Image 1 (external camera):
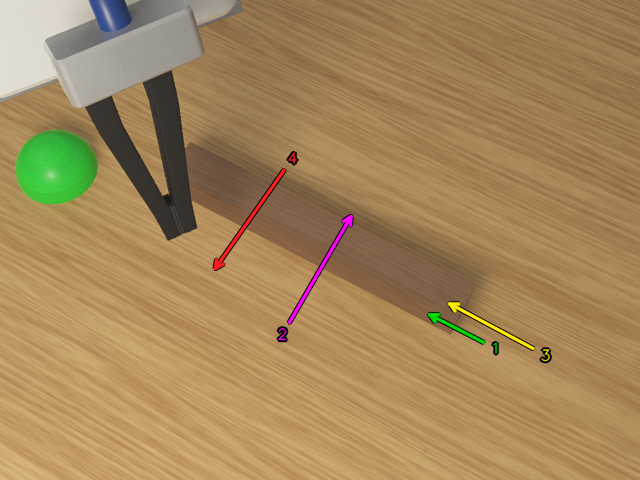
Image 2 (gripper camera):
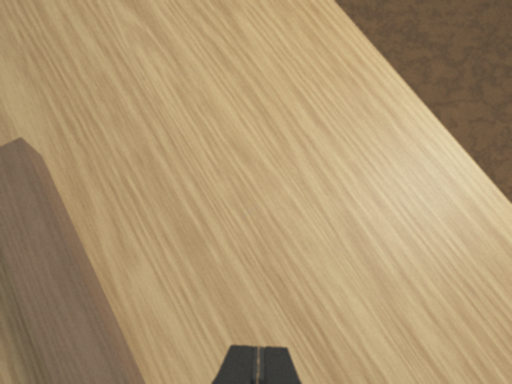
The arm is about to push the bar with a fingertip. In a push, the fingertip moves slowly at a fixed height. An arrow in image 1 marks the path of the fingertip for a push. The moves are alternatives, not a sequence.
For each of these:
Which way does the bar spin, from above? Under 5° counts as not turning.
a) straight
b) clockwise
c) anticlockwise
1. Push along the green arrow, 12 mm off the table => a
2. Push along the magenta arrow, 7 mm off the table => c
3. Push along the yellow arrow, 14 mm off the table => a
